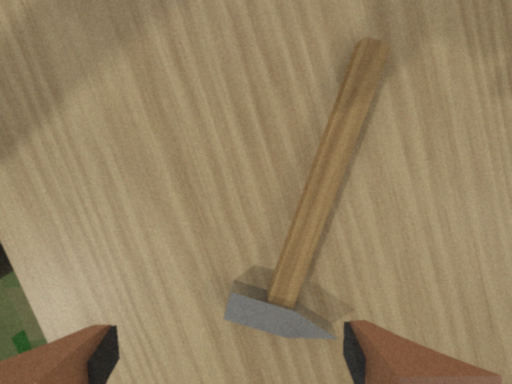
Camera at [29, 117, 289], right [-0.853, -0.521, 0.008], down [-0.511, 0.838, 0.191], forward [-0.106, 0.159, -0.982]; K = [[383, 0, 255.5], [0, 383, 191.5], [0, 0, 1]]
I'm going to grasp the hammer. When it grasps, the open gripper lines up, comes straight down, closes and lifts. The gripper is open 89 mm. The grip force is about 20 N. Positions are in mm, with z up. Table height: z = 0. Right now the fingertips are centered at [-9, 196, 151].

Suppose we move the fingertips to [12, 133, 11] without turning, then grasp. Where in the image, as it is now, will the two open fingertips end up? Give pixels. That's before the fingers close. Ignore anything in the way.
[199, 149] and [322, 147]

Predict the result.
A finger hits the hammer on the way in.
